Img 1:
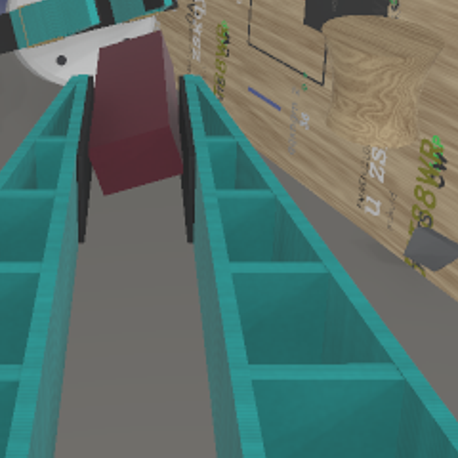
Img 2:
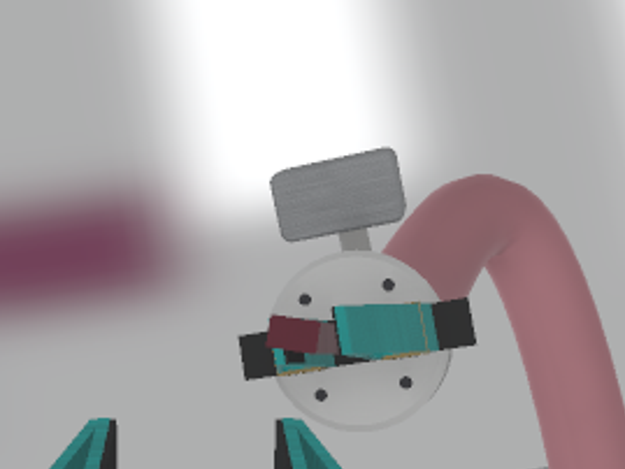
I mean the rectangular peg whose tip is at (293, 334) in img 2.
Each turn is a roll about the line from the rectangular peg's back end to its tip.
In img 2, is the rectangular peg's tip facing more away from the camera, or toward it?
Toward
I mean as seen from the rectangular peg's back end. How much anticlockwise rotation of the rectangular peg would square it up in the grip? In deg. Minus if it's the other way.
-18
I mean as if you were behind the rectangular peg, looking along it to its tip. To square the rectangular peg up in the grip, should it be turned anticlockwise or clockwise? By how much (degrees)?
Clockwise, 18°
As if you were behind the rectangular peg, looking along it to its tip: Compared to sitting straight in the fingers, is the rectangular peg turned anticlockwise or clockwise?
Anticlockwise
